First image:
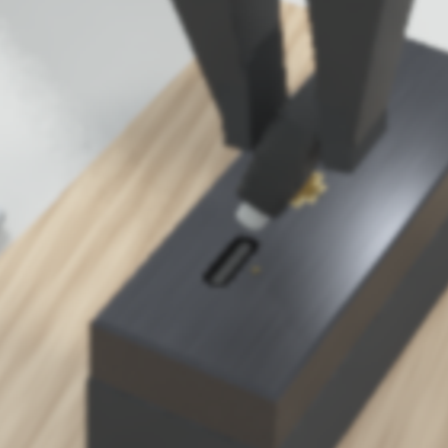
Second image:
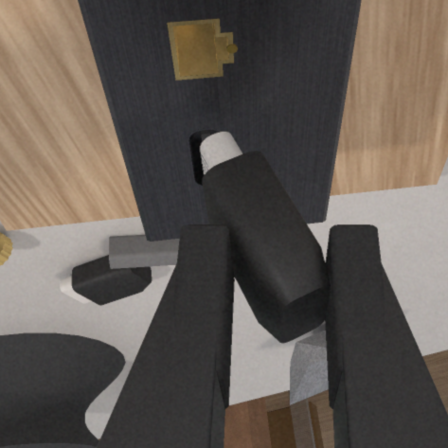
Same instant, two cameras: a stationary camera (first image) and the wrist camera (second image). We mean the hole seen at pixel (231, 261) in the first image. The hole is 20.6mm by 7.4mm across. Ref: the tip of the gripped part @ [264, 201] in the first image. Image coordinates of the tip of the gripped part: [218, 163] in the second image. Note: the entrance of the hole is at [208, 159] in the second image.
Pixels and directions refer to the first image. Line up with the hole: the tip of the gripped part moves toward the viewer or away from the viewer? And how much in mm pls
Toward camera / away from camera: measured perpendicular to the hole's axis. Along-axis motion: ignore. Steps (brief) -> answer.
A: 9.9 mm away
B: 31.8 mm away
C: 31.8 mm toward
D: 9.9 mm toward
The first image: leading end at [264, 201], hole at [231, 261]
The second image: leading end at [218, 163], hole at [208, 159]
Let g be the gap along the axis, d the offset away from the first image's camera, and s the offset to the right in the first image
s ≈ 7.0 mm
In the first image it looks 14.5 mm out along the axis: 0.75 g + 0.66 d - 0.01 s = 14.5
In the second image it looks 1.1 mm out along the axis: 0.79 g - 0.55 d - 0.27 s = 1.1
Solving: g = 10.7 mm, d = 9.9 mm
=> D
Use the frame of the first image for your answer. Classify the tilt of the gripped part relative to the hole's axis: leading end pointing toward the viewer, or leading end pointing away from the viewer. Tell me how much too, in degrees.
9 deg away
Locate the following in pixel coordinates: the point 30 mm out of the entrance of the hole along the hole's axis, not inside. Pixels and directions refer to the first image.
[236, 162]
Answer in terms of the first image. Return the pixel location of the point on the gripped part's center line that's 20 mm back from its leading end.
[292, 148]
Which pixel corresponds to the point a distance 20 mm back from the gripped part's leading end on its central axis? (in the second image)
[262, 242]
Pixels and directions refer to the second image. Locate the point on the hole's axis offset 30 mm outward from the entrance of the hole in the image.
[220, 279]
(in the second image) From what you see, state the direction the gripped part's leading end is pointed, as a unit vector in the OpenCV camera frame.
[-0.46, -0.73, 0.51]
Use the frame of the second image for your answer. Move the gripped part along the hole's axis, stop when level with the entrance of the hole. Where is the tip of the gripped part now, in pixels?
[213, 123]
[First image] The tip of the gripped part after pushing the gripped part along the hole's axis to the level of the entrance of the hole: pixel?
[262, 235]
